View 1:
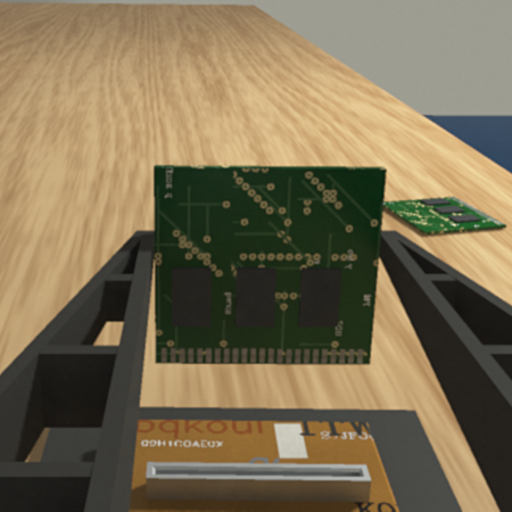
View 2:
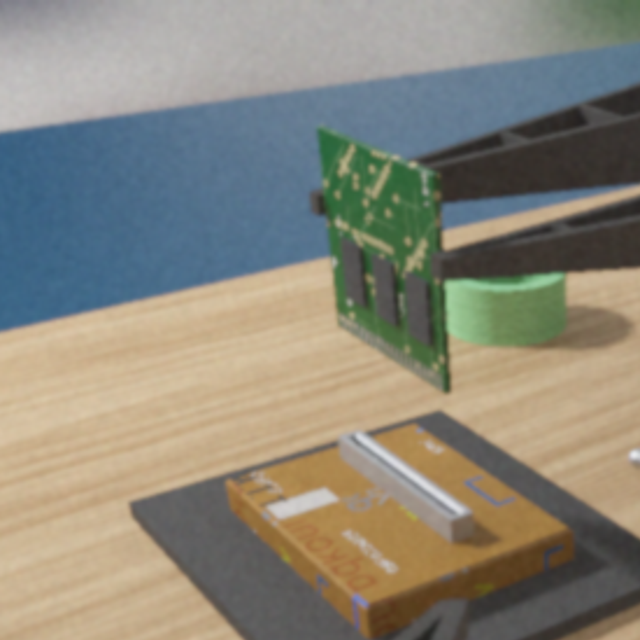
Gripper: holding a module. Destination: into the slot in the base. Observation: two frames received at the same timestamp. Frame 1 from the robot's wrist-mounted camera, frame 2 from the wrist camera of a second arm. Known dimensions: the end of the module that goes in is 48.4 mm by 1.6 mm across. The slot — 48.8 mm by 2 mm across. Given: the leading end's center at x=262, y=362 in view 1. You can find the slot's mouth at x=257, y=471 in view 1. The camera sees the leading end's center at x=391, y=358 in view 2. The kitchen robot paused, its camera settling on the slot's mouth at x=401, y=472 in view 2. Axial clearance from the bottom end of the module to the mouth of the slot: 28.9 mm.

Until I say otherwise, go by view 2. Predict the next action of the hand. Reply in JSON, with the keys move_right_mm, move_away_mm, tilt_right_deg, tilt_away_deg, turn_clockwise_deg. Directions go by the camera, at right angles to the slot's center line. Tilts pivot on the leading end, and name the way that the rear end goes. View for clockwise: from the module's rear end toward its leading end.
{"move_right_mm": 0.1, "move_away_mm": 0.1, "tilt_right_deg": 0, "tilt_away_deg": 0, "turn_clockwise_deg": 0}
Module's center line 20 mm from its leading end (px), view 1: x=265, y=281
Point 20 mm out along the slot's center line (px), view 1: x=261, y=397
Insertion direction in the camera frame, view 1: [-0.01, 0.95, 0.32]
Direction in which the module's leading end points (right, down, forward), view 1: [-0.01, 0.95, 0.32]
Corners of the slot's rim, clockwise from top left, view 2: x=349, y=437, x=356, y=435, x=460, y=510, x=452, y=513
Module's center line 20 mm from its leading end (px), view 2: x=384, y=271
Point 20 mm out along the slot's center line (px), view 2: x=395, y=394
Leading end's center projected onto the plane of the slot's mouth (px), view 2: x=401, y=472
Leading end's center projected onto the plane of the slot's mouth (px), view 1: x=257, y=470
